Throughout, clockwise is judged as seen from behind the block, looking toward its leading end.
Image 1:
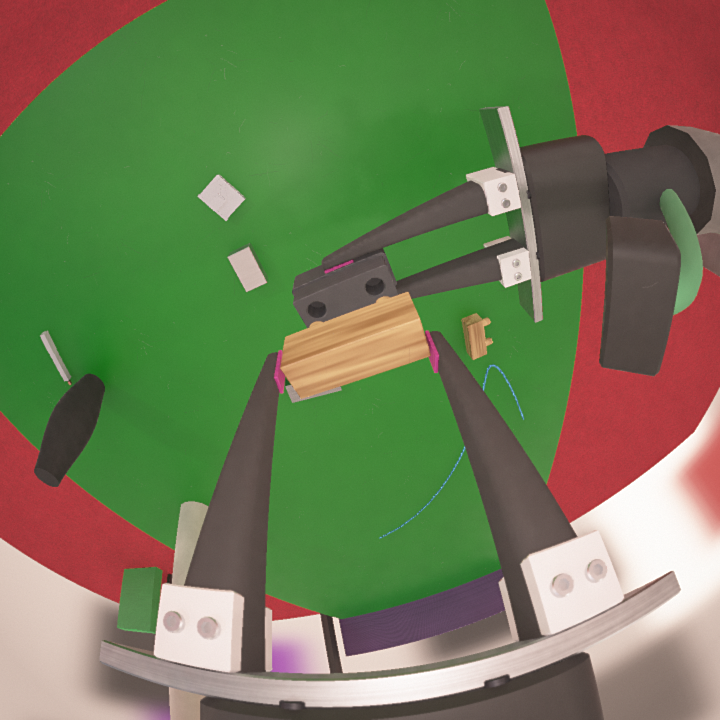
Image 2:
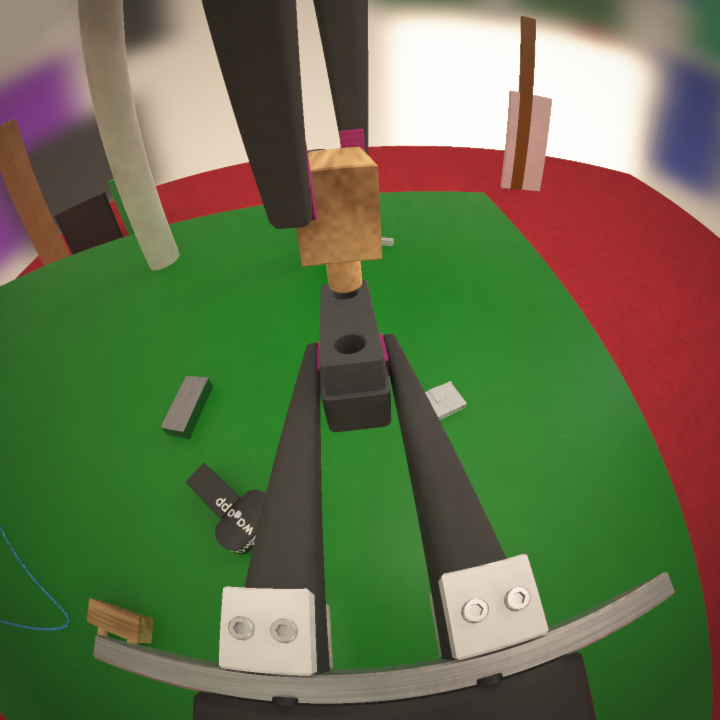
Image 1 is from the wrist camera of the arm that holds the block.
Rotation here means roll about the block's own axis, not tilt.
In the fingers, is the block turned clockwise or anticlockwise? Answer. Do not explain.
Anticlockwise

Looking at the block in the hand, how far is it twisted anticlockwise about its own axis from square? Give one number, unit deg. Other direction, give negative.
15
